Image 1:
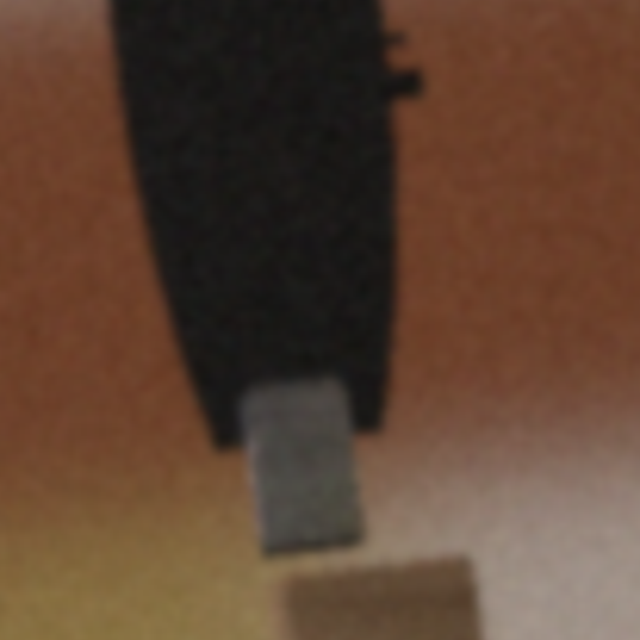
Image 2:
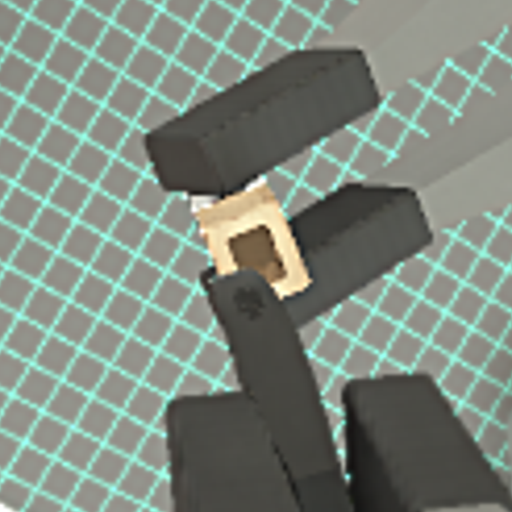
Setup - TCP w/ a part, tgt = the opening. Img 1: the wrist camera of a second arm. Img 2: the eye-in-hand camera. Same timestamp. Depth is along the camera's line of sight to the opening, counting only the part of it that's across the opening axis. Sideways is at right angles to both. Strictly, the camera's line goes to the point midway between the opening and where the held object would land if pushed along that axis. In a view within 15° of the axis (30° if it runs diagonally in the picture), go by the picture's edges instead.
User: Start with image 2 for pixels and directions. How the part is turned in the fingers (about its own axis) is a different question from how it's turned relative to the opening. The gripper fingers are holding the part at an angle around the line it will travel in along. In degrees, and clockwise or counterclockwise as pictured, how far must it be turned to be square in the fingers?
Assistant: 11 degrees, clockwise
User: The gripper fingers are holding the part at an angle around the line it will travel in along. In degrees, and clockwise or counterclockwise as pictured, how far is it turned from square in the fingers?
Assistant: 11 degrees, counterclockwise
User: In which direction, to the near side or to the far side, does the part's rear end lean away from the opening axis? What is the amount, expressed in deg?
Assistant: near side, 1 degree
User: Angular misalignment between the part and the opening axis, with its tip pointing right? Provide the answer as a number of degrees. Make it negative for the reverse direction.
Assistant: 0
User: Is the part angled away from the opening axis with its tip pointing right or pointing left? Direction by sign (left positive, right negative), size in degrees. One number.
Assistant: 0
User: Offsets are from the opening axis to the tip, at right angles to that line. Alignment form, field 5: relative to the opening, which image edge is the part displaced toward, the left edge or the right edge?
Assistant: Left edge
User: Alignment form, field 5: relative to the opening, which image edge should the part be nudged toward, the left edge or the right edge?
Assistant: Right edge
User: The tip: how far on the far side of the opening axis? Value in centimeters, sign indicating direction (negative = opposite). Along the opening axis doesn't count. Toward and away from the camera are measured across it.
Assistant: 0.22
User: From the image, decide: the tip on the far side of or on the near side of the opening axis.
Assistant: far side
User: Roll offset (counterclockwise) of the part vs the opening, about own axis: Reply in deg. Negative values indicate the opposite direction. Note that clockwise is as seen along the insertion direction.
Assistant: -6
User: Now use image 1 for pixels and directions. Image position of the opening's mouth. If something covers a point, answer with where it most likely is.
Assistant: [366, 575]
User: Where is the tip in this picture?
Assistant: [313, 547]
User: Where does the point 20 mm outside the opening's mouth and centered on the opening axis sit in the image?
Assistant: [321, 252]
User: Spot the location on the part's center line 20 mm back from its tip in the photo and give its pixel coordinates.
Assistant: [273, 234]
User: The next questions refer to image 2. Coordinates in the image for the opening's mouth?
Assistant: [257, 258]
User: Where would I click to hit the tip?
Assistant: [235, 297]
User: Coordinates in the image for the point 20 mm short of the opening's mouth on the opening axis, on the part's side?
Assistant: [286, 314]
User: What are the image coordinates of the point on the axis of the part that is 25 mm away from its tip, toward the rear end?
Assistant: [267, 374]
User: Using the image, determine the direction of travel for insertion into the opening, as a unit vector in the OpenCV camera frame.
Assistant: [-0.05, -0.25, 0.97]
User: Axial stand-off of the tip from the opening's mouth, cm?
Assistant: 0.26 cm
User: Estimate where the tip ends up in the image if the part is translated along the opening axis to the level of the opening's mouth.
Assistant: [232, 290]
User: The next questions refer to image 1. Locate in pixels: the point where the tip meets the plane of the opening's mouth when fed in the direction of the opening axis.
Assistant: [318, 589]
